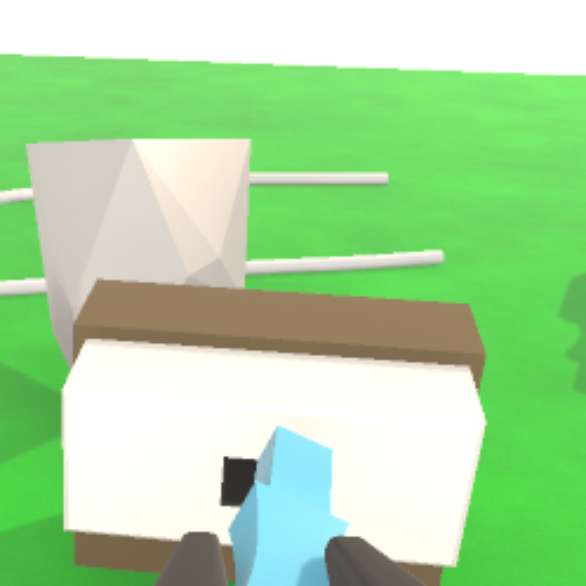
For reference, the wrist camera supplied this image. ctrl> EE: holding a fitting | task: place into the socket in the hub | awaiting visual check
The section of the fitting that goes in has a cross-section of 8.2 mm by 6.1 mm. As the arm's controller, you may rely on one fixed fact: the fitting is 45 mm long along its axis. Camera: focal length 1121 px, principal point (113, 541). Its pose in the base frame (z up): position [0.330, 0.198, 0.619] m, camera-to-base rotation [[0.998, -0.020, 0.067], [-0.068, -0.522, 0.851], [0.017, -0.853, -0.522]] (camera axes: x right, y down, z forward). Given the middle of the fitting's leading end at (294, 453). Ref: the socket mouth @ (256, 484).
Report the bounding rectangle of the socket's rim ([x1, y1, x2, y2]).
[222, 459, 292, 509]

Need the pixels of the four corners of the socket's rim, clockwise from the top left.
(226, 459), (292, 465), (287, 509), (222, 503)

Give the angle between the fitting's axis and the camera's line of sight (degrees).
28°

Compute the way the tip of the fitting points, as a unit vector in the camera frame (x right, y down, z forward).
[0.18, -0.54, 0.83]

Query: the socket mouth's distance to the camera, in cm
16.4 cm

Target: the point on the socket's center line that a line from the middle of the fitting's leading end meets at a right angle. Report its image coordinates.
(255, 500)

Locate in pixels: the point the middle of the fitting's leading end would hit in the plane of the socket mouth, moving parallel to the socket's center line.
(295, 438)

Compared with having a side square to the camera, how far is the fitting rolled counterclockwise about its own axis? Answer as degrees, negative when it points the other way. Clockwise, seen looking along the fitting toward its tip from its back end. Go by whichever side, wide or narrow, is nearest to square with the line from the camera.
-22

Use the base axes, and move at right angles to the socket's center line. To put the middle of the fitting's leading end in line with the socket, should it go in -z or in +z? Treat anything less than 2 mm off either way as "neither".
-z

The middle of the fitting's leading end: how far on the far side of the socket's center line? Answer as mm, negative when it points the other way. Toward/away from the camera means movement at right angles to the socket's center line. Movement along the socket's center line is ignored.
-7.7

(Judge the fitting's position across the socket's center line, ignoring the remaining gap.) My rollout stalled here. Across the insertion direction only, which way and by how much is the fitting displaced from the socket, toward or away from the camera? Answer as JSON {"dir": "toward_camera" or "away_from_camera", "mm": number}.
{"dir": "toward_camera", "mm": 7.7}

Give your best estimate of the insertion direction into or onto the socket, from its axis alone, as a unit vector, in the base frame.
[0.22, 0.98, 0.00]

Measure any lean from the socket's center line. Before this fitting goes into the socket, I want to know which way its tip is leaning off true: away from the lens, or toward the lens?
Toward the lens

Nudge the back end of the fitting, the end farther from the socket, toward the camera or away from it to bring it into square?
Toward the camera

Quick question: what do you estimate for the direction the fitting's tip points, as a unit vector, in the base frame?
[0.24, 0.97, 0.03]

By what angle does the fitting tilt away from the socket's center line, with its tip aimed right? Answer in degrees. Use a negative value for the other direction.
1

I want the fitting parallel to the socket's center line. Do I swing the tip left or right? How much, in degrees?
Left, 1°

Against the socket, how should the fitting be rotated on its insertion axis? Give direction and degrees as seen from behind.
Anticlockwise 21°

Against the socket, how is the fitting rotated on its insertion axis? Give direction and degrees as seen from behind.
Clockwise 21°
